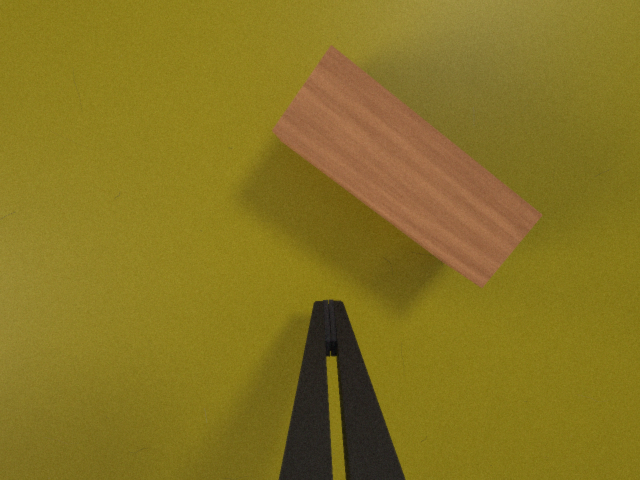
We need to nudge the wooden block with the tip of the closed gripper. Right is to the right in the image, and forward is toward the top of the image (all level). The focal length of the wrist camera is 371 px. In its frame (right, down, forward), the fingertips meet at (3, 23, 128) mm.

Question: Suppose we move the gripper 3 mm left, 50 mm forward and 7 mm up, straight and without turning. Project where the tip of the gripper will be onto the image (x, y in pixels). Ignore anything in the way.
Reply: (320, 159)

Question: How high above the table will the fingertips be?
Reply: 21 mm

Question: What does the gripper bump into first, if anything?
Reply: The wooden block

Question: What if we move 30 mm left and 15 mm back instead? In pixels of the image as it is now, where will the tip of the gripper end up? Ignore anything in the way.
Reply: (240, 347)

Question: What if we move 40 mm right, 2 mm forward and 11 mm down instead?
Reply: (431, 291)
